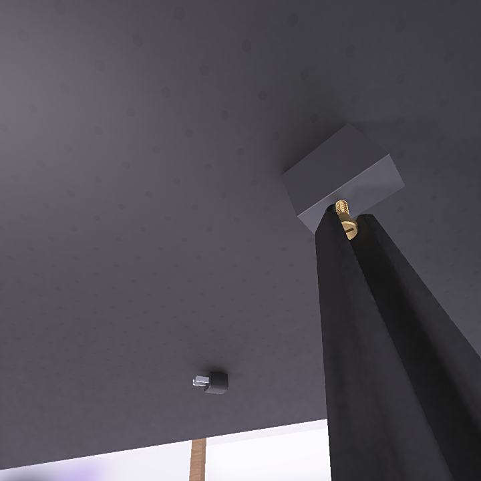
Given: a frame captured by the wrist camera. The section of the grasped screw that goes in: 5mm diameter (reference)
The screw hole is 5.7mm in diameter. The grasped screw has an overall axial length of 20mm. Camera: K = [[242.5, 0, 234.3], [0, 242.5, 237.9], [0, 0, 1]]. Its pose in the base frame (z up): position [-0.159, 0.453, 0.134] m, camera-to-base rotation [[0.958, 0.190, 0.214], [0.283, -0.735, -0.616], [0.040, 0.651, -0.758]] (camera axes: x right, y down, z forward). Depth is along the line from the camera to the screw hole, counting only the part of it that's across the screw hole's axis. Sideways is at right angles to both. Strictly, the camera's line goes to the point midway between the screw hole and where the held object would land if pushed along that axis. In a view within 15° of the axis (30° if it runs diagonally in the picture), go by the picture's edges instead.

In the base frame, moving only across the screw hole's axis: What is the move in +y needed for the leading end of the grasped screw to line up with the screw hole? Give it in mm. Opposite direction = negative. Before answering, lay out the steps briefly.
Move right ≈ -4.1 mm, along [0.56, 0.83, 0.00]
Move away from the camera ≈ 1.5 mm, along [0.83, -0.56, 0.00]
y: -4.1 × 0.83 + 1.5 × -0.56 = -4.2 mm
So: -4.2
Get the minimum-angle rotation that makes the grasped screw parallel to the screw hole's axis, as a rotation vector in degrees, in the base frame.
[-5, 16, 0]
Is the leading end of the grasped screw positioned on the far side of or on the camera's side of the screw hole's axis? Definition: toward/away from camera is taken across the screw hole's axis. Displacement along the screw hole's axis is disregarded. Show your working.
Tip at (341, 204), screw hole at (333, 210)
Gap along the axis ≈ 0.8 mm
Pushed straight in, it lands at (340, 203)
Its miss has a component of 2.4 px towards the camera
Scale that way ≈ 1.65 px/mm
Offset = 2.4 / 1.65 = 1.5 mm
So: camera's side
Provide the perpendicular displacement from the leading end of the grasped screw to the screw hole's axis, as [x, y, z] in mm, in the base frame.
[-1.1, -4.2, 0.0]
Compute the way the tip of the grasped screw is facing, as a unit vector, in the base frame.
[0.28, 0.08, -0.96]
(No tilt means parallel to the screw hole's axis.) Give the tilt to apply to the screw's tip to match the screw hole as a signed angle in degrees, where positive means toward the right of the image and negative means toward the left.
-13°
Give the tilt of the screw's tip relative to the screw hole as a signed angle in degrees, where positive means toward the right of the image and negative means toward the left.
+13°
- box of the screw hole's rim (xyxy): [327, 205, 339, 215]
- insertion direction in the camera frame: [-0.04, -0.65, 0.76]
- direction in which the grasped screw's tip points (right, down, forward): [0.25, -0.63, 0.73]
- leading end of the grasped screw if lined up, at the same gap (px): (334, 211)
